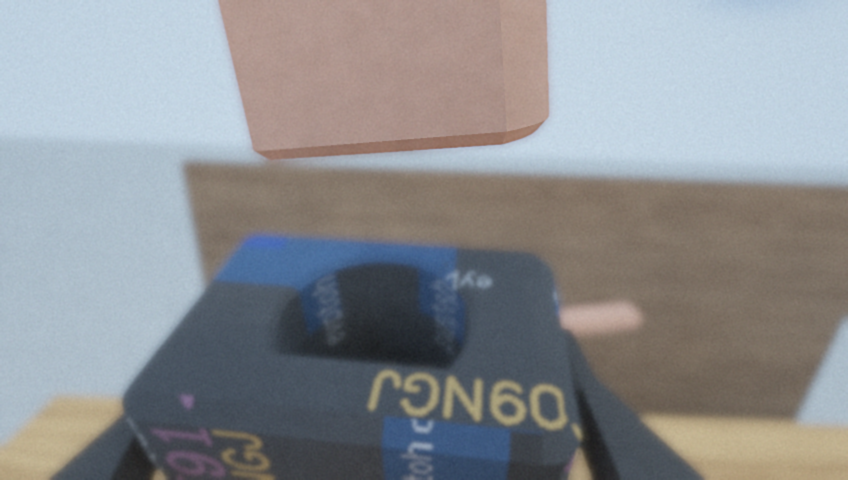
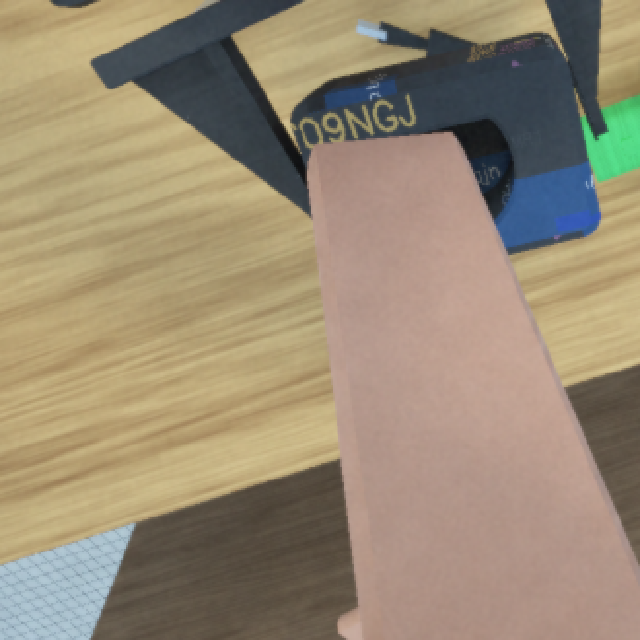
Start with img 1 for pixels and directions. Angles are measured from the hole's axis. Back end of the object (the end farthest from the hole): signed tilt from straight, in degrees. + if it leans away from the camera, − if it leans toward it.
16°
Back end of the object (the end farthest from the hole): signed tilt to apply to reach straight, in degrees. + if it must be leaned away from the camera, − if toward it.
-16°
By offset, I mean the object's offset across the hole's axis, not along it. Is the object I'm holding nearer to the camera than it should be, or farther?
It's nearer than it should be.
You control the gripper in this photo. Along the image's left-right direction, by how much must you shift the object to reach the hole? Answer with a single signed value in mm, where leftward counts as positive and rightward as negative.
+4.9 mm
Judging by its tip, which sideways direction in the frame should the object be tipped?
Left
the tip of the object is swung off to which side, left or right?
right
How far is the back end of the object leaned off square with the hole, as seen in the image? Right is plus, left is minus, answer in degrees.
-4°
